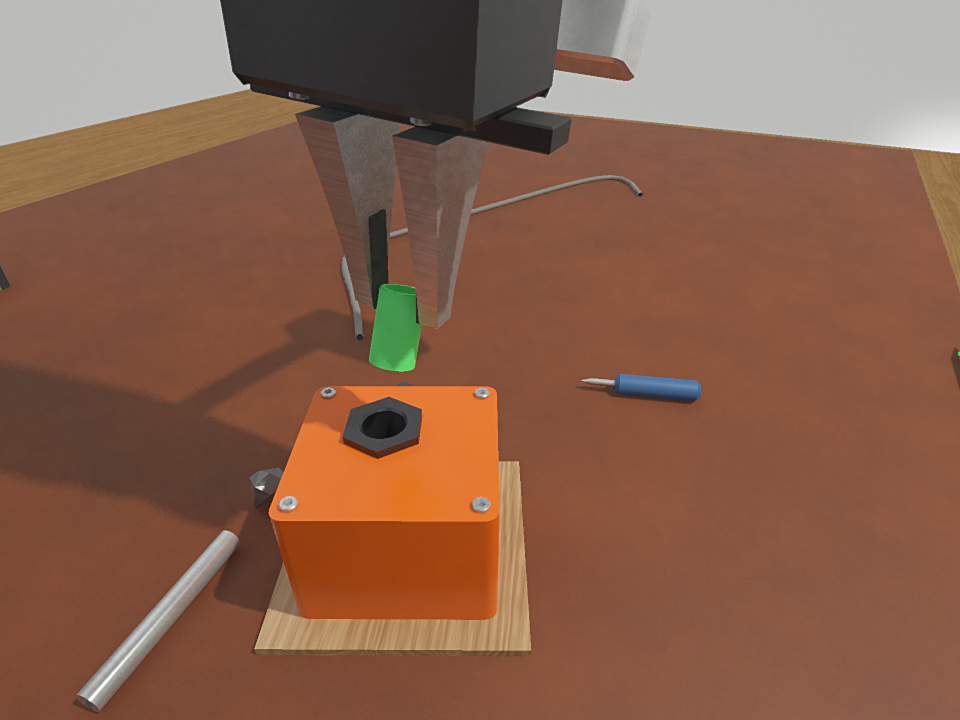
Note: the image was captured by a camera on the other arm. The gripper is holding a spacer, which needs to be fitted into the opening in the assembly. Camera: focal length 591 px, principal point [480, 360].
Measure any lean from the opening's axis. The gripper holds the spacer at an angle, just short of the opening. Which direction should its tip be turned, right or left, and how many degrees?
Right, 15 degrees
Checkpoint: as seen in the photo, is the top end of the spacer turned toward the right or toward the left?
right
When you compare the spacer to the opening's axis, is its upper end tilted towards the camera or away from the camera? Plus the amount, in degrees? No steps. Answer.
away, 15°
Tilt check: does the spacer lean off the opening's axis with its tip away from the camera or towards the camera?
towards
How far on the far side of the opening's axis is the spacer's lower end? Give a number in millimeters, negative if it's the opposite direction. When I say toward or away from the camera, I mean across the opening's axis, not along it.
-2
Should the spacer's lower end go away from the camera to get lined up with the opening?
yes
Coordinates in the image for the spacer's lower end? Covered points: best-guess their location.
[391, 363]
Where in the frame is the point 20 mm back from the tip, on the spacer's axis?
[401, 302]
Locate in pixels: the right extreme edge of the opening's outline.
[405, 419]
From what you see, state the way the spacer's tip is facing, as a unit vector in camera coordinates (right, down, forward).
[-0.20, 0.94, 0.28]
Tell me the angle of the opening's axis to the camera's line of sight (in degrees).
50°
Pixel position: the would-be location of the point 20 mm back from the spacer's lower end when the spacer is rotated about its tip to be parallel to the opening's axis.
[385, 307]
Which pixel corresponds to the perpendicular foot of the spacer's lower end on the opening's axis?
[375, 361]
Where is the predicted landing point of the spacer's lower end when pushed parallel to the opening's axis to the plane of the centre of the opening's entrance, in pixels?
[398, 424]
